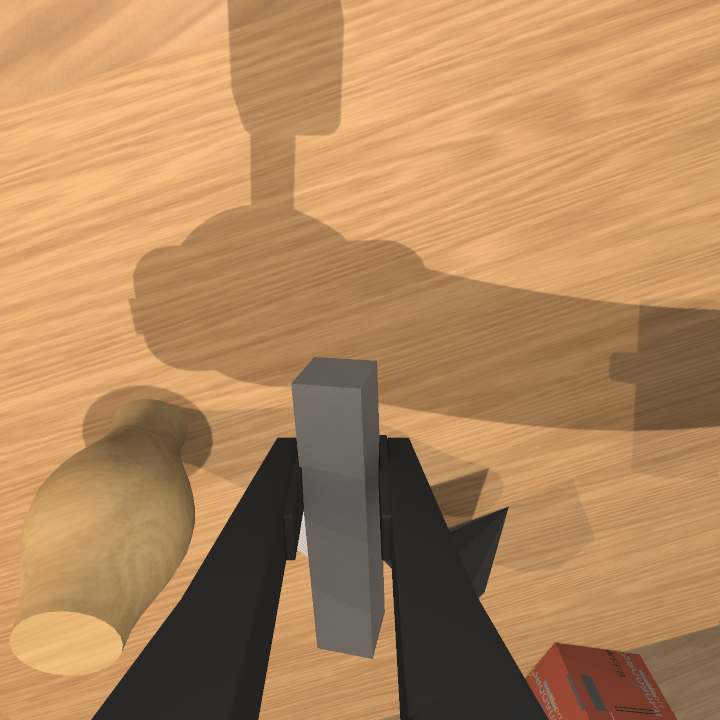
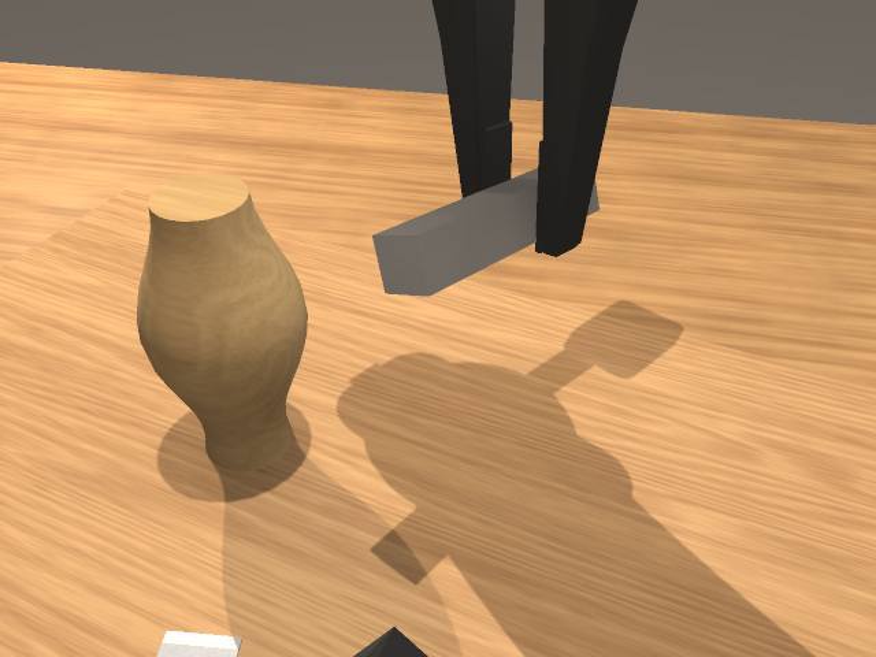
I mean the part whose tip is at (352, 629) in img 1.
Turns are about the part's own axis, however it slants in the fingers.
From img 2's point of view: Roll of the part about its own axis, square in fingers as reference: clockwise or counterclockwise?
Counterclockwise
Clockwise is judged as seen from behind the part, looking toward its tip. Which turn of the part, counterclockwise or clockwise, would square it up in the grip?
Counterclockwise
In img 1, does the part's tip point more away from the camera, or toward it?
Away
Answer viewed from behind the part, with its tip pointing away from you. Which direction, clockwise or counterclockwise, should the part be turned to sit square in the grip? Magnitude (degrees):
Counterclockwise, 14°
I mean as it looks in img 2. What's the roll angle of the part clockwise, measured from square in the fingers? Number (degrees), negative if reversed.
-14
